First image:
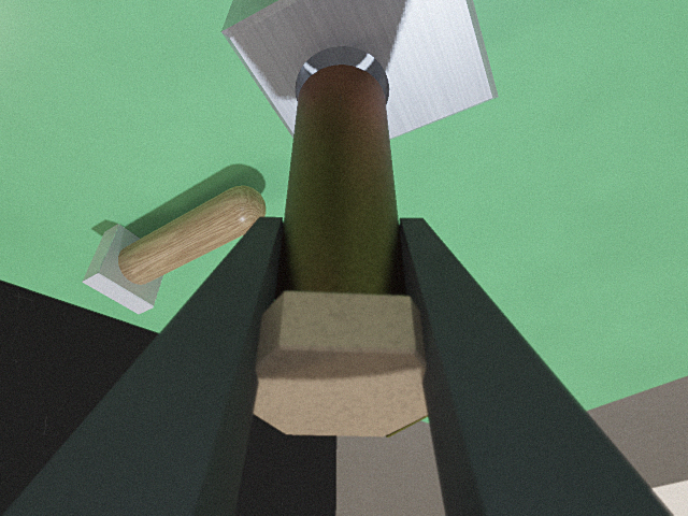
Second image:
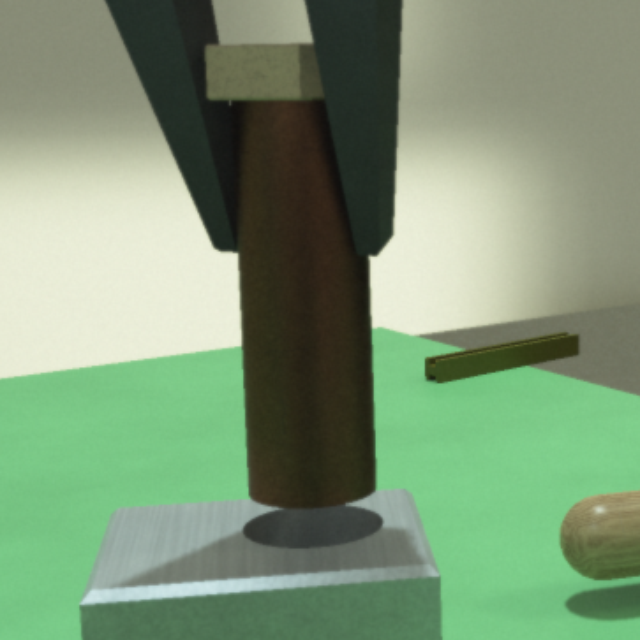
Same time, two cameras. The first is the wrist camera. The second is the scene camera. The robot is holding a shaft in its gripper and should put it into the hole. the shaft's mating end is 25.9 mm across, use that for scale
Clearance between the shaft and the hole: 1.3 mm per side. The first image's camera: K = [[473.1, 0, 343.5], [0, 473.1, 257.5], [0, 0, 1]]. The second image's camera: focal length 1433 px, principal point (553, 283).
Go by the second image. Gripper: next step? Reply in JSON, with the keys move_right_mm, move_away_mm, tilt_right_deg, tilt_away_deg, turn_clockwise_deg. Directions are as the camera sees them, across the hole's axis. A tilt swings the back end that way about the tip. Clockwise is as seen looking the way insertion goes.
{"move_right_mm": -0.2, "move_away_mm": -0.1, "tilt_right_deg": 0, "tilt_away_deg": 0, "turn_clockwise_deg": 0}
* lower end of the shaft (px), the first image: (341, 107)
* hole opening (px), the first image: (342, 92)
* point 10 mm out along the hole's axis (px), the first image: (342, 111)
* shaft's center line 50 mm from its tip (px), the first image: (341, 230)
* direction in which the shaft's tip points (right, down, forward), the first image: [0.00, -0.76, 0.65]
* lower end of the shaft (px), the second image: (313, 489)
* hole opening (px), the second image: (313, 525)
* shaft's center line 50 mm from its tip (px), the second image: (304, 247)
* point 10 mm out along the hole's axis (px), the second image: (311, 478)
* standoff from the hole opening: 7.5 mm
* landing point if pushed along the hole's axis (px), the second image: (314, 525)
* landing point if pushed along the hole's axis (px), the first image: (341, 93)

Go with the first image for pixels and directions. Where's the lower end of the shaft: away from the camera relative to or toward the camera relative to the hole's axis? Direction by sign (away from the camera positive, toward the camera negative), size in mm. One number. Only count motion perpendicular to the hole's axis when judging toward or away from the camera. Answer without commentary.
+0.1
